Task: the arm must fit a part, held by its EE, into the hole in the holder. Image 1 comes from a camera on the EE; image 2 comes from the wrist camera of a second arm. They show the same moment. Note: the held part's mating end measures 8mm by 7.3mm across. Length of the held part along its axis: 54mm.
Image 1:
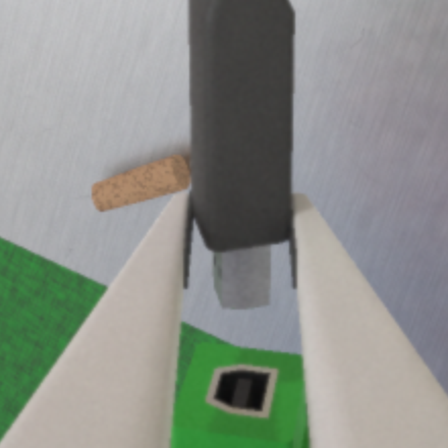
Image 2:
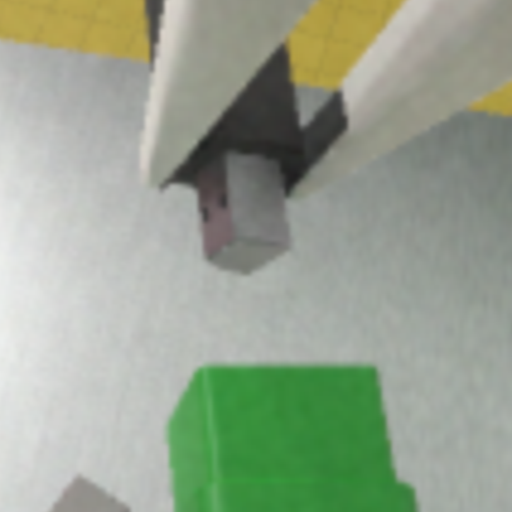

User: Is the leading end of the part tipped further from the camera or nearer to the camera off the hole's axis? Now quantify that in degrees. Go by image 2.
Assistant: 0°
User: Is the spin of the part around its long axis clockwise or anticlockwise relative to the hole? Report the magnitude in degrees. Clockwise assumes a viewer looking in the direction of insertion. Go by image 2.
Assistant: Anticlockwise, 26°
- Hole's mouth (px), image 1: (241, 388)
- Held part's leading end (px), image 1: (240, 294)
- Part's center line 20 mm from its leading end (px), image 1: (240, 179)
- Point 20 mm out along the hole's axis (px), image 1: (241, 281)
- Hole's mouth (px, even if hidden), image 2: (266, 398)
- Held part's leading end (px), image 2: (245, 257)
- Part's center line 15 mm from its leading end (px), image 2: (230, 147)
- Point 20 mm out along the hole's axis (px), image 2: (245, 238)
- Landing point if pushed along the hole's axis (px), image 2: (263, 398)
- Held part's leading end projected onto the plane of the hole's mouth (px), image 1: (240, 388)
